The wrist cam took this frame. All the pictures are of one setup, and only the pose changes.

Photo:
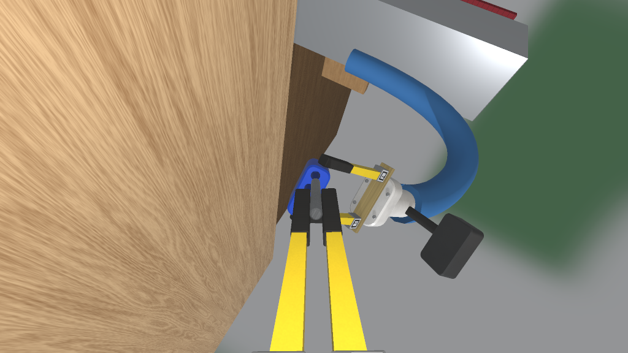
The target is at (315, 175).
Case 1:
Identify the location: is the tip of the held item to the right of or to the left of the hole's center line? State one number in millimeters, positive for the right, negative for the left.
0.0

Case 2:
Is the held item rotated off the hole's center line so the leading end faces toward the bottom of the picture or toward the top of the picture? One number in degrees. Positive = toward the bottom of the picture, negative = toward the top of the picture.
0.0

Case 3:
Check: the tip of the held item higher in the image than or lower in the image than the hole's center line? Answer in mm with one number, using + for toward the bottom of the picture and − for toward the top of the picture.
0.0

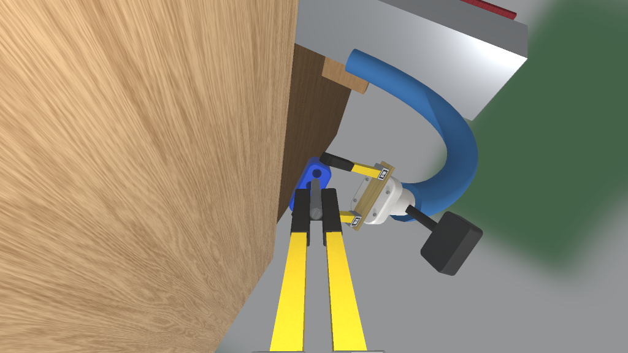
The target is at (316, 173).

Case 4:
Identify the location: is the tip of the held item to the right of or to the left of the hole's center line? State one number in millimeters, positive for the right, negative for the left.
-1.3

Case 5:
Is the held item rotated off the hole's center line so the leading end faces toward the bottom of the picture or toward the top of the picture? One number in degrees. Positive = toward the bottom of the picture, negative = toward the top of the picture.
0.0

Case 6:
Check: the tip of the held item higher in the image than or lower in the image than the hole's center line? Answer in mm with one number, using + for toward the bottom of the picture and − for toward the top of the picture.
+1.1

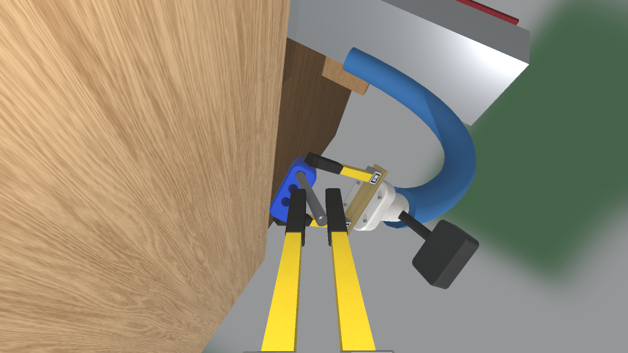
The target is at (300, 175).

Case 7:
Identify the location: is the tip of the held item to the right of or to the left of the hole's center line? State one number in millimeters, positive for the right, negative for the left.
-0.1

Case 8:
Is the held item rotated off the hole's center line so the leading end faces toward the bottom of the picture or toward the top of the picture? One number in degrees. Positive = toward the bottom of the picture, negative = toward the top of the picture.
-9.6

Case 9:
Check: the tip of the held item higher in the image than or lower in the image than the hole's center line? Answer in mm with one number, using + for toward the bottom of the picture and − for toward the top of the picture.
-1.9

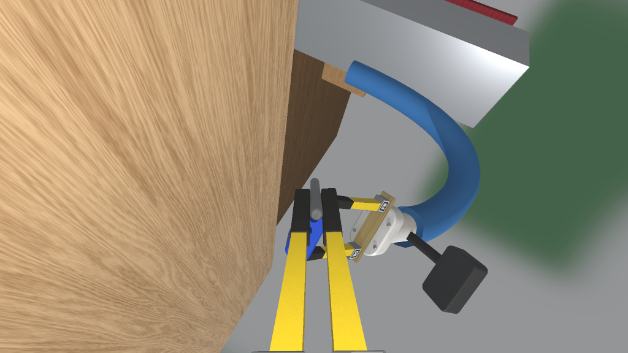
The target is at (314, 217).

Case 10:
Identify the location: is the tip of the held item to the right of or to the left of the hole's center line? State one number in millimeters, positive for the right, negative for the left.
+0.5

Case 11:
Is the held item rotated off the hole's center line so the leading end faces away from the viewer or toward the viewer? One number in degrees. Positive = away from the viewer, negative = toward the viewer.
-0.4

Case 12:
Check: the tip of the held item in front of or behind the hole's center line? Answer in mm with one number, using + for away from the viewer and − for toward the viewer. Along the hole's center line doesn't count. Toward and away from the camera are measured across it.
-33.6

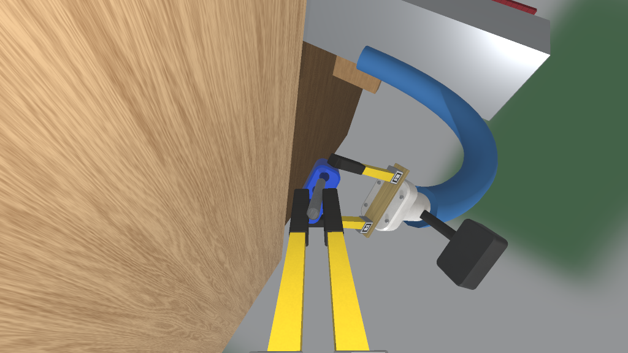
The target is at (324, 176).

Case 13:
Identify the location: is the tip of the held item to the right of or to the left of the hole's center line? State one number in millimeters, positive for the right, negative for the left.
-2.5

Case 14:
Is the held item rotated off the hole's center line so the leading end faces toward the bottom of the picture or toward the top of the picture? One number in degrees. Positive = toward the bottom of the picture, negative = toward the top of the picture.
0.0

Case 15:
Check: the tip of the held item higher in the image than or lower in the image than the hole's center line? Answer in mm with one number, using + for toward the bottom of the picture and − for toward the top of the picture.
+3.1
